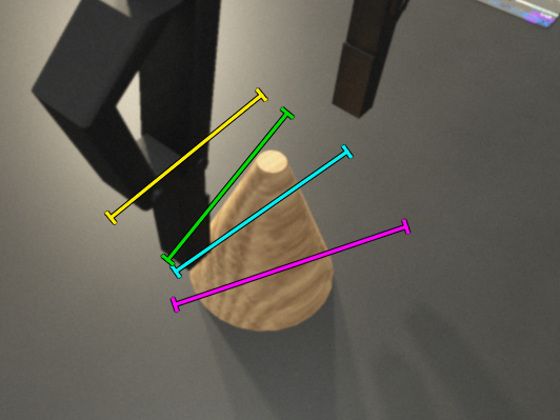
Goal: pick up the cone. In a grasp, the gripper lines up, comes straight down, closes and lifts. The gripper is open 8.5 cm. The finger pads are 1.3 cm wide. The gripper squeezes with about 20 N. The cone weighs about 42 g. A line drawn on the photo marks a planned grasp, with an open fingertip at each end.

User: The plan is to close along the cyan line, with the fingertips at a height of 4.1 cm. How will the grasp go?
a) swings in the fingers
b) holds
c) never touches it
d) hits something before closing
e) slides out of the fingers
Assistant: b
